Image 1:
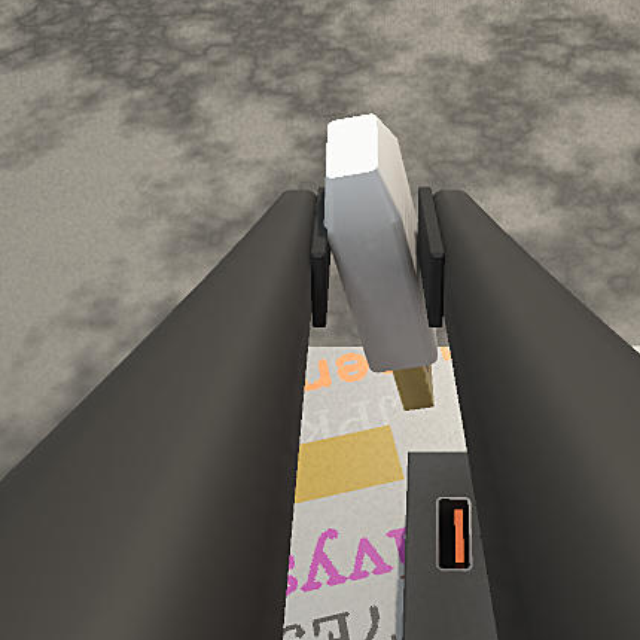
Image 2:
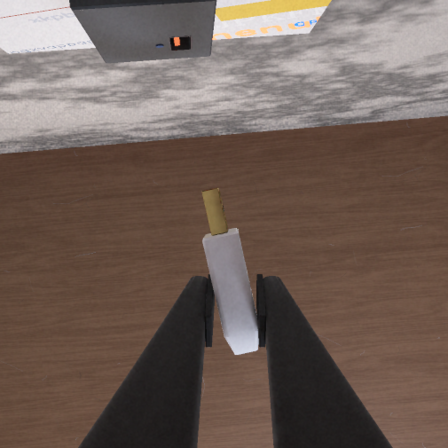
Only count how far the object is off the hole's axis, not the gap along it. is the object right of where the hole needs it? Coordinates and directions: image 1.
no

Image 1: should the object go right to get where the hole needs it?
yes

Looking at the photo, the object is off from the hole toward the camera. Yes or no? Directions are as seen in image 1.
No

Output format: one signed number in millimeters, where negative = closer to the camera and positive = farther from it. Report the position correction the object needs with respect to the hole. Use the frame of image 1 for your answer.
-3.0

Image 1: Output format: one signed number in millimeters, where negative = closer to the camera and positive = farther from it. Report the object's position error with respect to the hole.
3.0

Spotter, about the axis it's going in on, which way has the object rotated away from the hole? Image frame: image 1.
Counterclockwise

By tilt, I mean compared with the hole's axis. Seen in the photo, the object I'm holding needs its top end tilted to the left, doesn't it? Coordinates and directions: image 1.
No

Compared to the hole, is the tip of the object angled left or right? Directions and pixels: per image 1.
Right.
